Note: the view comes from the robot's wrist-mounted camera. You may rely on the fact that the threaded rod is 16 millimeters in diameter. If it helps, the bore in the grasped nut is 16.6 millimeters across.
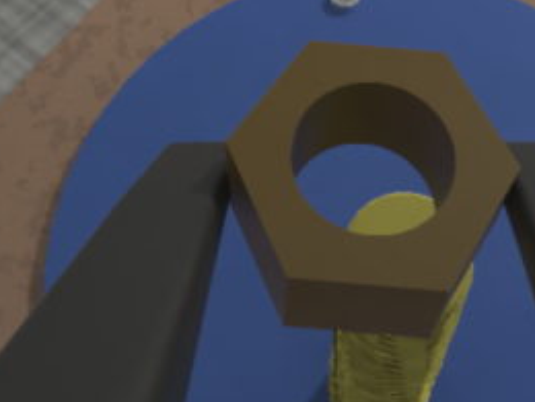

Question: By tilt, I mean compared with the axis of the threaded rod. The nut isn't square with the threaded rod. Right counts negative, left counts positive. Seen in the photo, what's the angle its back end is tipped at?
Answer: -2°
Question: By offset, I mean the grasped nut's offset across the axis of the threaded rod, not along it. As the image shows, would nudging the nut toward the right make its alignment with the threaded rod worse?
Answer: No
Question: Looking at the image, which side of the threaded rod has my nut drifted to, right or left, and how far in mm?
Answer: Left, 6.0 mm
